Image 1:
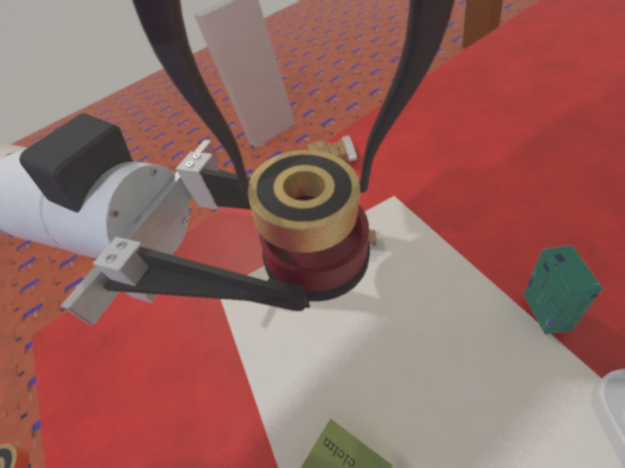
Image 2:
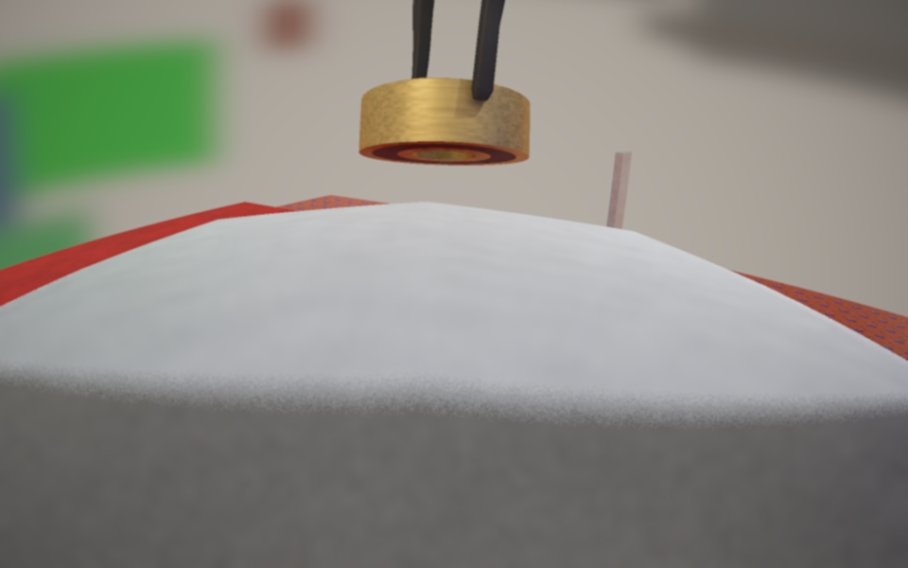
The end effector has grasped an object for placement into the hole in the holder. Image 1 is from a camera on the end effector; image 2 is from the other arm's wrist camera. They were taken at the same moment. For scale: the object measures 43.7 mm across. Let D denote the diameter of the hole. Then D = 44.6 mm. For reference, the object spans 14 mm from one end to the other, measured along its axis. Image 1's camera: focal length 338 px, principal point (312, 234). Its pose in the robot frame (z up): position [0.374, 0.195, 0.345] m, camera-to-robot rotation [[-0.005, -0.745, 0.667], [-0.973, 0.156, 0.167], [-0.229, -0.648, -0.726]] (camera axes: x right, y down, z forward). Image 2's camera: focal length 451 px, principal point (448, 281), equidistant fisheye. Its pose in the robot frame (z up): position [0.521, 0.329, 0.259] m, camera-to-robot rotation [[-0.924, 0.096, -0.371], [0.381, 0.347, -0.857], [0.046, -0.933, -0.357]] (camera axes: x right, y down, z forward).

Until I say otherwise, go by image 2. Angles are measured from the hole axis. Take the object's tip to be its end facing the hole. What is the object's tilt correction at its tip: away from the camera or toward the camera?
The tip needs 3° away from the camera.
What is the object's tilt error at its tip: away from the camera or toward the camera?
The tip is off by 3° toward the camera.
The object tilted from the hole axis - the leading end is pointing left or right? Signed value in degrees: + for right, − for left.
0
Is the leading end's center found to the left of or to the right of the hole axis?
right
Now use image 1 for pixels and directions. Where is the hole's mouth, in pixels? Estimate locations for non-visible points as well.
(313, 226)
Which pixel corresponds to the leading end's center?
(305, 209)
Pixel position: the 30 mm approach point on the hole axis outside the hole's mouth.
(308, 177)
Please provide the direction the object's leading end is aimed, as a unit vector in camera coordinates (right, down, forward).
[0.01, 0.61, 0.79]
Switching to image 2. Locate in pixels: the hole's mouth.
(426, 213)
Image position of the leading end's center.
(444, 155)
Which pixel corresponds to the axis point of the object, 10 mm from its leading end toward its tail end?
(445, 118)
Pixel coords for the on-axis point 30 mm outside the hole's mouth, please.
(430, 100)
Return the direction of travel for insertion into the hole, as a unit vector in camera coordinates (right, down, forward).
[-0.04, 0.98, 0.19]
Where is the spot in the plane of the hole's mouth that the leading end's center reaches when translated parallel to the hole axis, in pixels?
(441, 214)
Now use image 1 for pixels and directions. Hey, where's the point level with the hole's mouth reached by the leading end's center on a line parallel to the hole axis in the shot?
(308, 232)
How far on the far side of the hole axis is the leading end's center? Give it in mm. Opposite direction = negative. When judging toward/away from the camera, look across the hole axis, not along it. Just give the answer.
-3.2
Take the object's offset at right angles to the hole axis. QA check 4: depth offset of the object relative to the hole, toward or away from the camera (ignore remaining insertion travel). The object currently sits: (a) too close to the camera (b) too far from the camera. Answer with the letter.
a
